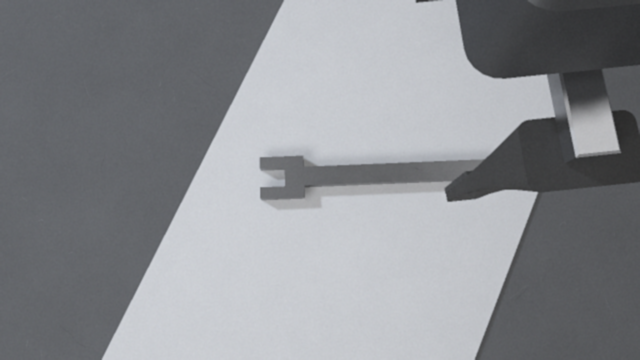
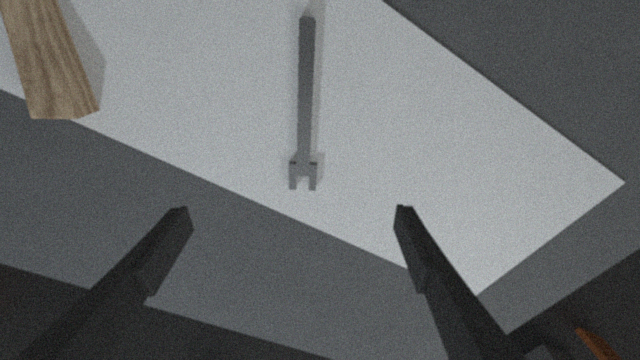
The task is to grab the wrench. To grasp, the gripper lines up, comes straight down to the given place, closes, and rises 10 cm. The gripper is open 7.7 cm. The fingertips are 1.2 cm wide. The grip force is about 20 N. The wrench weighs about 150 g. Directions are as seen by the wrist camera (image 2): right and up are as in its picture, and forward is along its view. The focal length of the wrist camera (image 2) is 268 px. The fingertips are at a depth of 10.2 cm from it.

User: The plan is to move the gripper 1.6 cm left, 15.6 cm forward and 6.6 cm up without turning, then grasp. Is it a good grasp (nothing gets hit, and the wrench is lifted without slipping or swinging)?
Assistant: Yes
